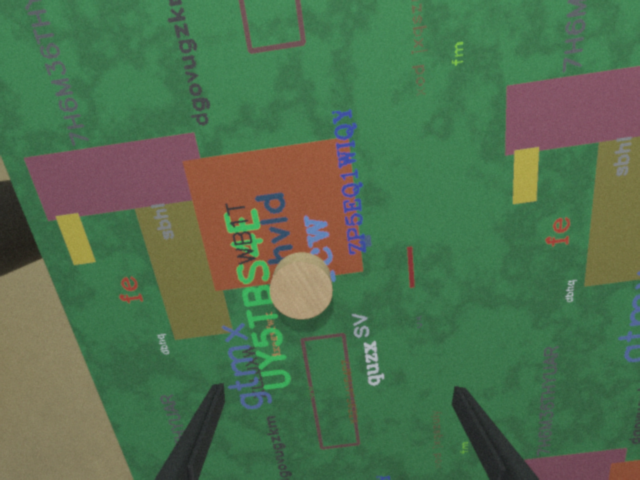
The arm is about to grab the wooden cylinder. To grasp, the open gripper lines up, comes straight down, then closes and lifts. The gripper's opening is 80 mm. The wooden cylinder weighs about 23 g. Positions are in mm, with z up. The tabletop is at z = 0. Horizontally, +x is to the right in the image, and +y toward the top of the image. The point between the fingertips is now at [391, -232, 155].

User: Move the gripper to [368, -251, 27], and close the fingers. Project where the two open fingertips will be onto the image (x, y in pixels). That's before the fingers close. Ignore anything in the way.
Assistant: [242, 287] and [351, 289]

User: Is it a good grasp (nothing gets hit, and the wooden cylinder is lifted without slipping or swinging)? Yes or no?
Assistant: No

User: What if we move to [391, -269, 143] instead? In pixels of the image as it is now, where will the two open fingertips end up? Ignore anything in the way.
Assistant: [239, 444] and [430, 446]

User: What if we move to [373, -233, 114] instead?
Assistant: [210, 330] and [380, 332]
